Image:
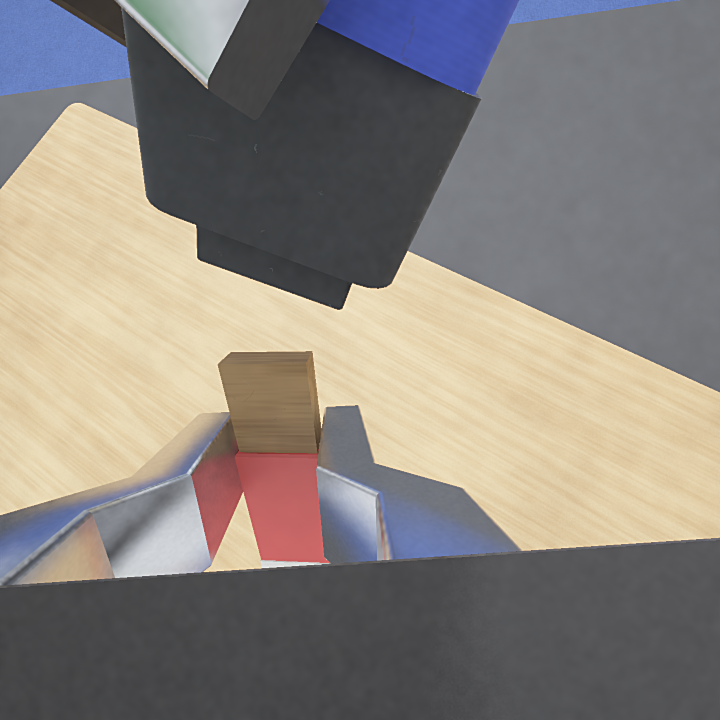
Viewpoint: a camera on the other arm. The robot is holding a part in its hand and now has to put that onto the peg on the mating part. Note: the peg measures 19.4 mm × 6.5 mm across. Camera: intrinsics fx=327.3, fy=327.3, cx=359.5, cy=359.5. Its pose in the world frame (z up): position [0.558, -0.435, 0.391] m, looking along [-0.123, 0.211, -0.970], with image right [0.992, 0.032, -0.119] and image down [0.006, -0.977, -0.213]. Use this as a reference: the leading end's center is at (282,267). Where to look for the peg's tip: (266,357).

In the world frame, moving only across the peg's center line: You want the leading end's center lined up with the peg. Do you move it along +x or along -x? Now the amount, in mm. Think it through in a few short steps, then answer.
Move right ≈ -6.0 mm, along [0.92, 0.23, -0.31]
Move farther from the camera ≈ 2.3 mm, along [-0.38, 0.56, -0.74]
x: -6.0 × 0.92 + 2.3 × -0.38 = -6.4 mm
Answer: 6.4 mm -x
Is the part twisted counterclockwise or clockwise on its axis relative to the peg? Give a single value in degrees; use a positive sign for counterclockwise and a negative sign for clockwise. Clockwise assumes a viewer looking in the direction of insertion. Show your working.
Across its leading end, its midline runs from (212,242) to (347,291)
Matched to the peg, that would run from (212,242) to (347,291)
So it's rolled about 0°
Answer: 0
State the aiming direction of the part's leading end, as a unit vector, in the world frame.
[-0.40, -0.49, -0.77]
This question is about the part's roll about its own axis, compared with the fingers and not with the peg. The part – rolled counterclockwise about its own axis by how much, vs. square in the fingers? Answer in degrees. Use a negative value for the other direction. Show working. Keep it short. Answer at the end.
Across its leading end, its midline runs from (212,242) to (347,291)
Square in the fingers, that would run from (215,239) to (346,294)
So it's rolled about 4° counterclockwise
Answer: 4
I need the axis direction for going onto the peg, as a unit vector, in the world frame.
[0.00, -0.80, -0.60]
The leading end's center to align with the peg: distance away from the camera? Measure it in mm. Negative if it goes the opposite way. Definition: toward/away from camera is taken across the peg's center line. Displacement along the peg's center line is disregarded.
2.3
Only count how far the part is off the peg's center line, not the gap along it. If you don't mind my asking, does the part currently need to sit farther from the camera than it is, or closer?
farther
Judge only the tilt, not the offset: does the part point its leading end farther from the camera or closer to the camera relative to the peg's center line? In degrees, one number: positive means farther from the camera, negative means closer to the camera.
28
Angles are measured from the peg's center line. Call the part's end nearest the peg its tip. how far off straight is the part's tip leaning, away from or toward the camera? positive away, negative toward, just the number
+28°
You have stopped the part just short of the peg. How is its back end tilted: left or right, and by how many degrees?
Right, 14°
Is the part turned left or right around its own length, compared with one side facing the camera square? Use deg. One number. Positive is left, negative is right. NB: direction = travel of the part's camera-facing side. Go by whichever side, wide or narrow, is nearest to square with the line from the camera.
11
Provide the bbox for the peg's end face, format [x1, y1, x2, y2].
[217, 351, 312, 364]
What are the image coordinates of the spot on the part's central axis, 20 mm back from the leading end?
(303,157)
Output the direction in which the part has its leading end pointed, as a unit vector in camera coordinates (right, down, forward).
[-0.32, 0.64, 0.69]
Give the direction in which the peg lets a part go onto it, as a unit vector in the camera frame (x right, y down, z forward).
[0.05, 0.91, 0.42]
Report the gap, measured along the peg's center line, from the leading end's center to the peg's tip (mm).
19.2
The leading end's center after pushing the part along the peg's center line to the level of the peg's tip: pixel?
(294,357)
